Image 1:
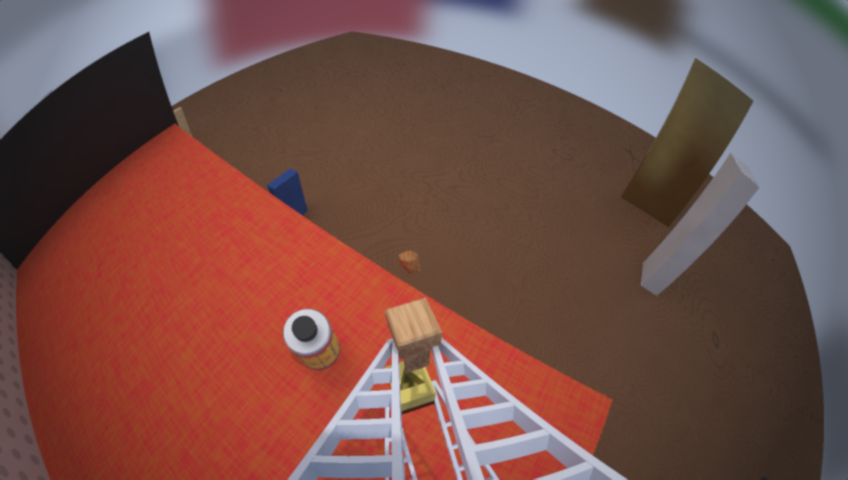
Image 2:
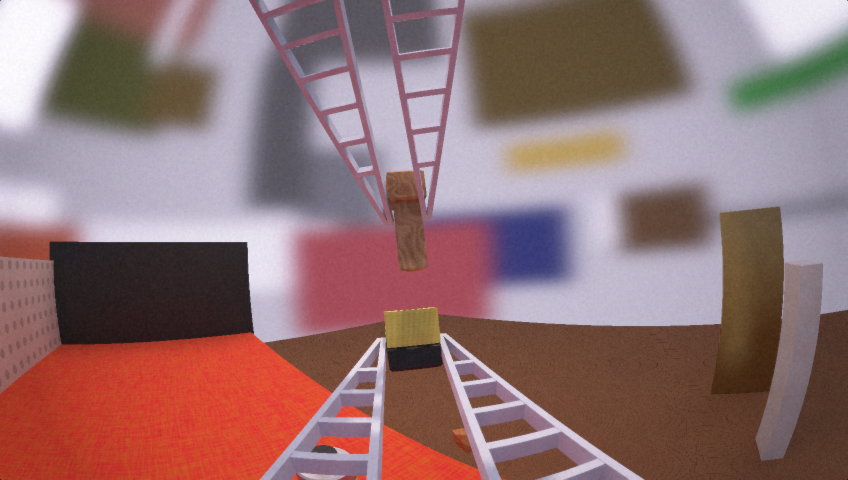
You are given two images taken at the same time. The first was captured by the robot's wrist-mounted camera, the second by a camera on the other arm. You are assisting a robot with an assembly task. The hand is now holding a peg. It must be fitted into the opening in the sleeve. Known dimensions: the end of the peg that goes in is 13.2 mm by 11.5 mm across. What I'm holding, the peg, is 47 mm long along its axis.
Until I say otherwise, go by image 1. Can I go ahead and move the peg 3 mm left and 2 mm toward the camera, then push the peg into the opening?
Yes. It's already straight, so go ahead.

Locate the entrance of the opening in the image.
(409, 379)

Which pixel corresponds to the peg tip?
(415, 364)

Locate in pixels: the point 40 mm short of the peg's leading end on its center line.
(413, 328)

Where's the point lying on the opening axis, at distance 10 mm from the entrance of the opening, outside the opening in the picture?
(409, 373)

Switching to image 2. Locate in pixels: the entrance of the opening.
(408, 309)

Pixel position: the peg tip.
(412, 270)

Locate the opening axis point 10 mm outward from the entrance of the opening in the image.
(406, 288)

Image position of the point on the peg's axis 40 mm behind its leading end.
(404, 189)

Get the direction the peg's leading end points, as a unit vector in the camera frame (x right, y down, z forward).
[0.11, 0.98, -0.19]

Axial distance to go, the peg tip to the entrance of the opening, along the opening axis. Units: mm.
18 mm

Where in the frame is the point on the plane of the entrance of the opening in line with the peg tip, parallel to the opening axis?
(416, 309)

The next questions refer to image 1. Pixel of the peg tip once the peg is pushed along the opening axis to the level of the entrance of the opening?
(415, 376)

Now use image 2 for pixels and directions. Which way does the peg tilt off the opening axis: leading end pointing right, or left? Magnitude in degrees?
right, 1 deg
